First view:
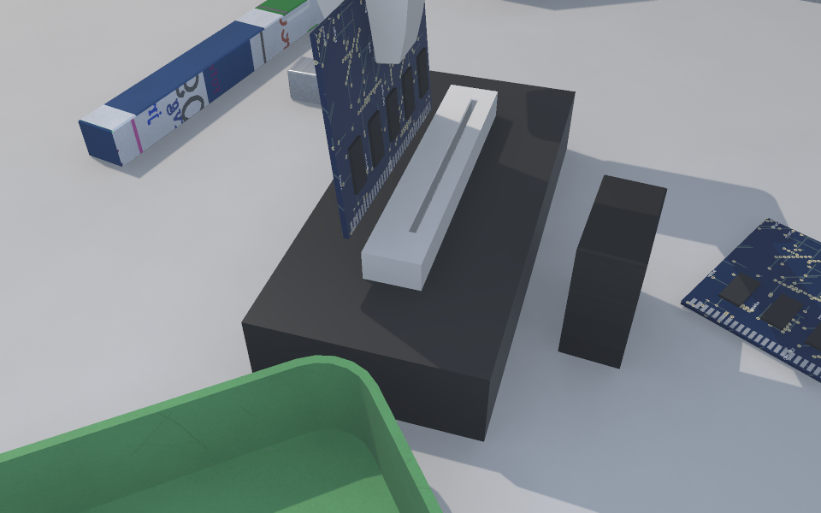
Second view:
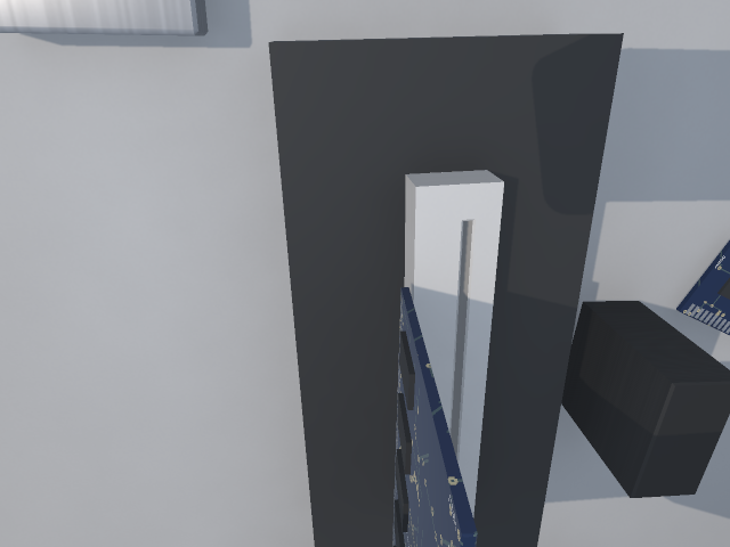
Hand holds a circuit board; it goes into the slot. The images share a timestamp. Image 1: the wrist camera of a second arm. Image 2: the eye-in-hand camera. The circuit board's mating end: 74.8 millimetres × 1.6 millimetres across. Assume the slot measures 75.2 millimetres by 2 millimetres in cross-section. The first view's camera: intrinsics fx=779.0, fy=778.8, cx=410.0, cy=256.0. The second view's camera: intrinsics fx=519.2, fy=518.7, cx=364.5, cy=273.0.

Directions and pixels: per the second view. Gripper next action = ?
Swing the circuit board's rear end 4 deg right and 3 deg away from the camera, pivoting on its leading end. Shift the circuit board 17.0 mm right and 7.7 mm toward the camera. Then slide it straight in.
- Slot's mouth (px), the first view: (446, 158)
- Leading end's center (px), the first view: (392, 166)
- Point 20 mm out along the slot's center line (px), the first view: (448, 102)
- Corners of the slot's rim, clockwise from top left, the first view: (471, 100), (476, 101), (416, 229), (409, 227)
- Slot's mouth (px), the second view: (458, 379)
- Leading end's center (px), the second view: (399, 435)
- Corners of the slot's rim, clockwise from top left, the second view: (463, 227), (473, 227), (454, 495), (447, 496)
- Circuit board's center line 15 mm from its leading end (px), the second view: (406, 485)
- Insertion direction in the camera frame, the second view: [-0.12, -0.41, 0.90]
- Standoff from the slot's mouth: 2.3 mm
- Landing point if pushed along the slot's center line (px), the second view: (397, 428)
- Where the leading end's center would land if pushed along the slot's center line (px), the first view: (392, 172)

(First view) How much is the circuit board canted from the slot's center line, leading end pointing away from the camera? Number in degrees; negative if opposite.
-3

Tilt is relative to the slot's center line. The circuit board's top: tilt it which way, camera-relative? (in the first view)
Toward the camera.

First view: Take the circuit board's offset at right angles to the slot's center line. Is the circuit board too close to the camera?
Yes.
